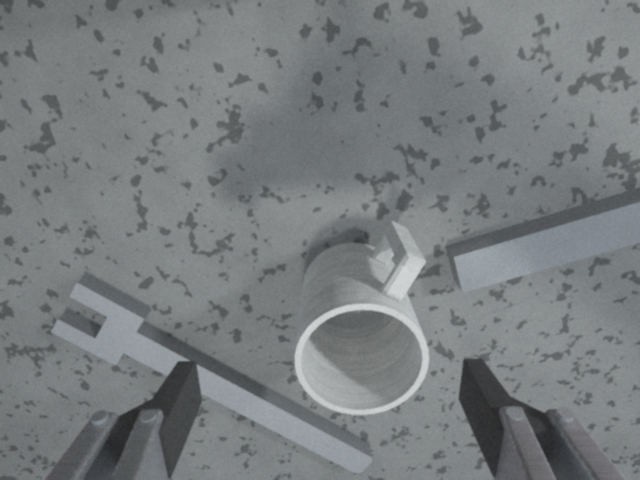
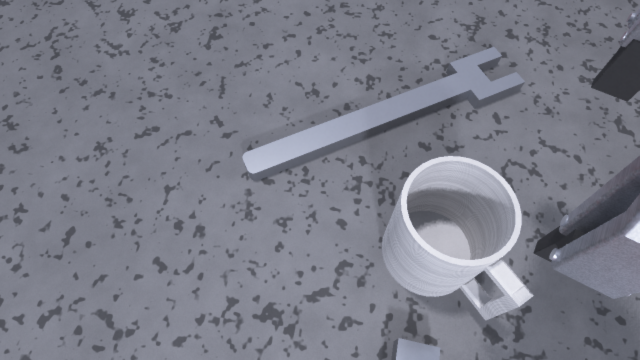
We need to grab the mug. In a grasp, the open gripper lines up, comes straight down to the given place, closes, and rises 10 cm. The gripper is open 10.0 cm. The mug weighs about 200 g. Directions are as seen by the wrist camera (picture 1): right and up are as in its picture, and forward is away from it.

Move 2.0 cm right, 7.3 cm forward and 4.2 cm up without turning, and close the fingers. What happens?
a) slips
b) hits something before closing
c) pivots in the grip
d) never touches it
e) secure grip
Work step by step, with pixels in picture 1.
Open fingertips: (272, 262) and (449, 260)
Their height above the table: 6.6 cm
Way in: clear.
The fingers overlap it by 1.1 cm from their tips.
Width at the pads: 1.4 cm
Once gripped, the pads press on it head-on.
Weight: about 200 g
Center of mass: (359, 307), 5.1 cm horizontally from the middle of where it's gripped
The pads can hold that.
Answer: e

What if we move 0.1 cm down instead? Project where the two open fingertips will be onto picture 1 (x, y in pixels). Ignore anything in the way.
(199, 385) and (461, 383)

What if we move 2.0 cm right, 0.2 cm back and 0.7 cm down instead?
(251, 402) and (516, 400)
